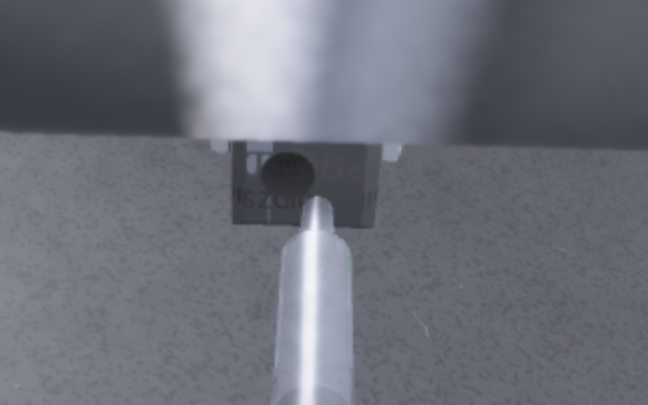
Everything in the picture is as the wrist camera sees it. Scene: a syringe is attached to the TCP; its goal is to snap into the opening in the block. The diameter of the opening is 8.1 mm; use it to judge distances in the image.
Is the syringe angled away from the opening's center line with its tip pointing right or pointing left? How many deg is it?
Right, 1 degree
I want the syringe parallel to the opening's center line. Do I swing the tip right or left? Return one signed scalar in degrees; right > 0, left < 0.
-1
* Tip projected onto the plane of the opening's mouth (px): (317, 175)
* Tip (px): (317, 208)
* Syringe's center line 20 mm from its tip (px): (315, 295)
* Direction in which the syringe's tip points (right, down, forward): [0.02, -0.59, 0.81]
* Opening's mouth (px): (287, 175)
